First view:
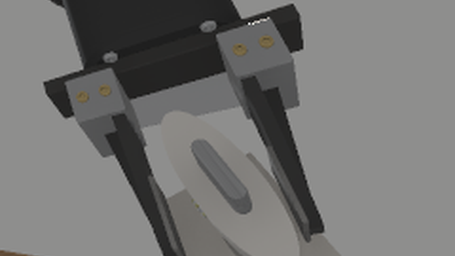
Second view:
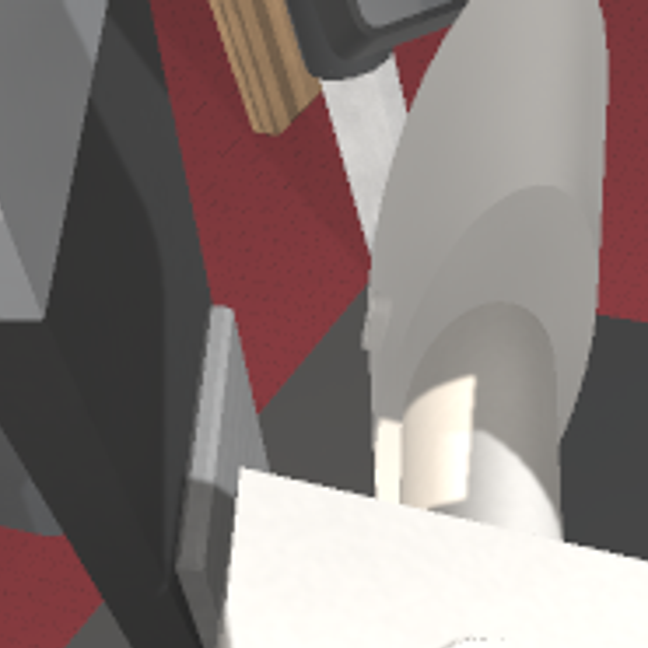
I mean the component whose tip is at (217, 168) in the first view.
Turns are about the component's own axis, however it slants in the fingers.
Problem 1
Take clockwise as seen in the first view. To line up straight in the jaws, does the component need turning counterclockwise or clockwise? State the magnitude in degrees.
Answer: clockwise, 16°
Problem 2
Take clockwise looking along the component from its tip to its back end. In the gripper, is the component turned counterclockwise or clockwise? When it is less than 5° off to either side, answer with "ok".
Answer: counterclockwise
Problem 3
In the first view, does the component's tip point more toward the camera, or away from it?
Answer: toward
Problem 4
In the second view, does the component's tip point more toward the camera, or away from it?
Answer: away
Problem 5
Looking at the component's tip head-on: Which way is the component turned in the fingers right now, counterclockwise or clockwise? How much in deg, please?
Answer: counterclockwise, 16°
